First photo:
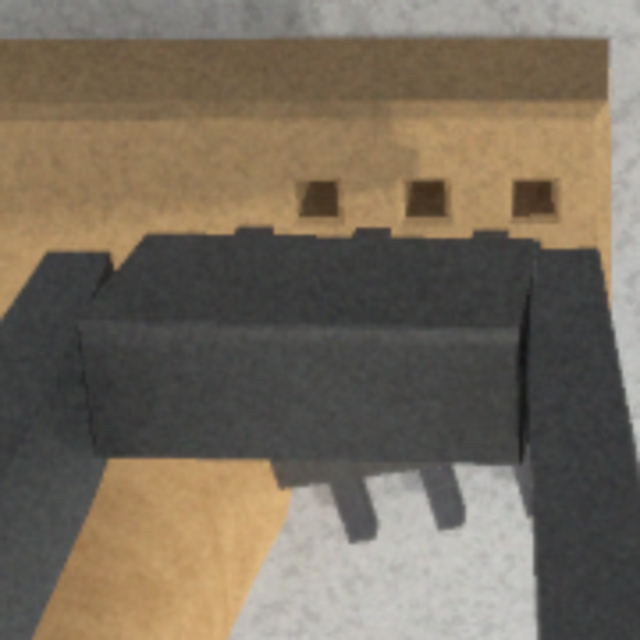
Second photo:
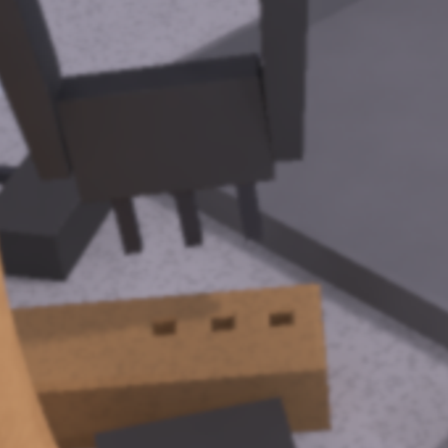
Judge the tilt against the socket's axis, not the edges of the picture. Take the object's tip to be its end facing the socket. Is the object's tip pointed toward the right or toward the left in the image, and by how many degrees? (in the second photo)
Toward the right, 2°
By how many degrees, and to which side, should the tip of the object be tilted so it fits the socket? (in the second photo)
2° to the left
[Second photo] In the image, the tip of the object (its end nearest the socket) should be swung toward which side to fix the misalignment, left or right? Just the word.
left
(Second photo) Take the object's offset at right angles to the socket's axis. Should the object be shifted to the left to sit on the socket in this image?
No
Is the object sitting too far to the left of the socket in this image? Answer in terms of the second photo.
Yes
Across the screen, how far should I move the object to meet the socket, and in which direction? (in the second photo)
2.6 mm to the right
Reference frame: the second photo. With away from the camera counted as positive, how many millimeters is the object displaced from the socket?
4.8 mm
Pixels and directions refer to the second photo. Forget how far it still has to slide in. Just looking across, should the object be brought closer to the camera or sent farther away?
closer
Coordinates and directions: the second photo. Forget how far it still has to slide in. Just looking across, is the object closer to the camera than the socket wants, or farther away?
farther away
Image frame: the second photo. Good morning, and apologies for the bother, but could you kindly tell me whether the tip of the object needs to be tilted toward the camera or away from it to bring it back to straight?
Away
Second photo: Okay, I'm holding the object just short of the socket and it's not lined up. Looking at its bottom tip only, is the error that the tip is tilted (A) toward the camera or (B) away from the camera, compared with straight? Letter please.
A
